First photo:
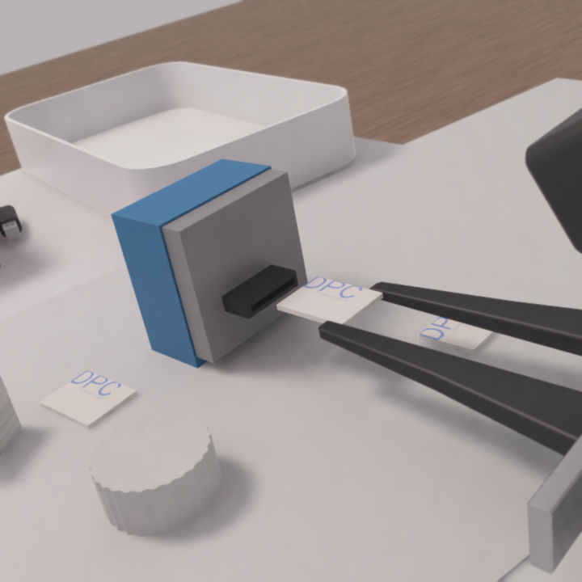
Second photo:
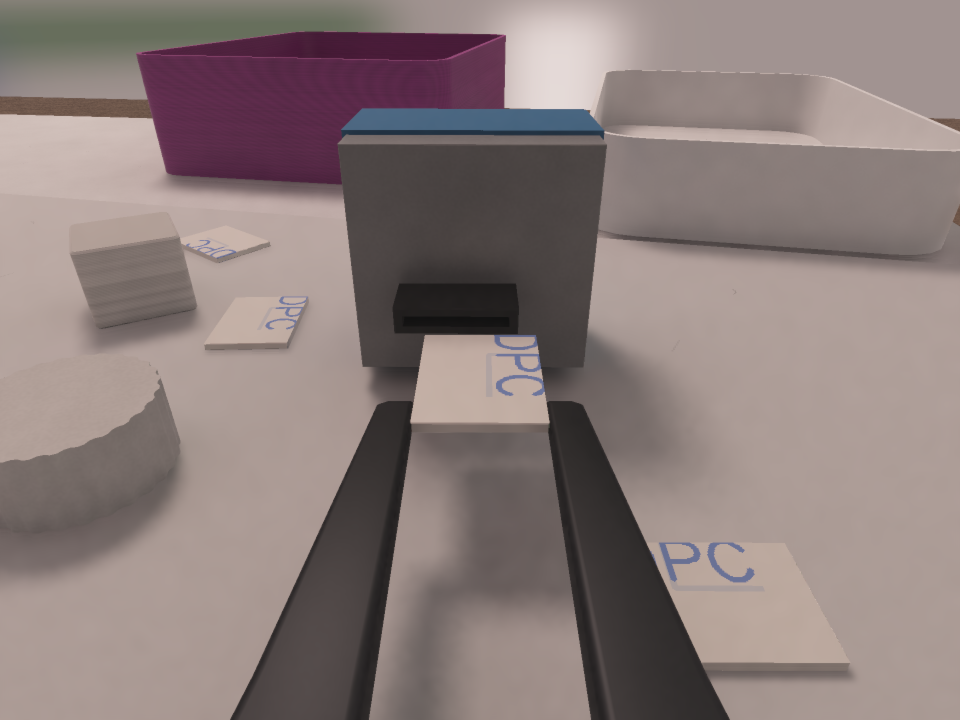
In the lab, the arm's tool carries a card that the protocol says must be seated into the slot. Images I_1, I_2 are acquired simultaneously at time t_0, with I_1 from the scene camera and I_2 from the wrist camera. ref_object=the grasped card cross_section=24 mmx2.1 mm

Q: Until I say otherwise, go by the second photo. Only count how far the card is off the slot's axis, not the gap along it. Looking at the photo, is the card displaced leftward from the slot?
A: No

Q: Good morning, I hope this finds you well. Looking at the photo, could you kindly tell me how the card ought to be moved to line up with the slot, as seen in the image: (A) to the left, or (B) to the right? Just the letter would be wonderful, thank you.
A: A
